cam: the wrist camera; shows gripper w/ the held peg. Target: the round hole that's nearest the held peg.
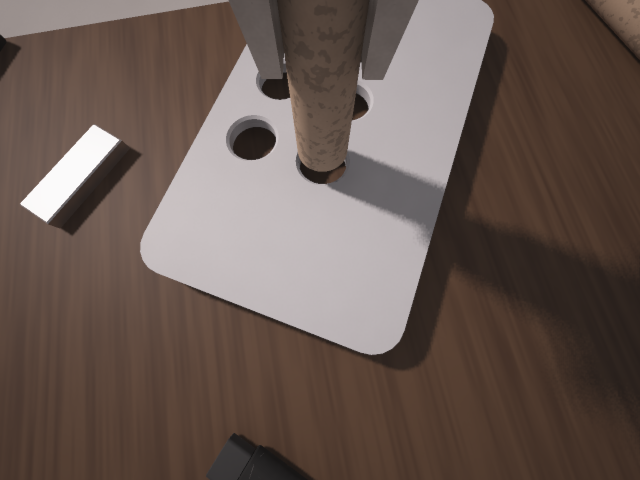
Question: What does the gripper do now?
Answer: It's lined up and straight, so slide it straight in.
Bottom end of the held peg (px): (322, 149)
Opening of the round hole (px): (322, 160)
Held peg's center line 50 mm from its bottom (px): (323, 12)
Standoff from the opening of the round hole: 8.8 mm
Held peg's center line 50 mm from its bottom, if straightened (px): (320, 13)
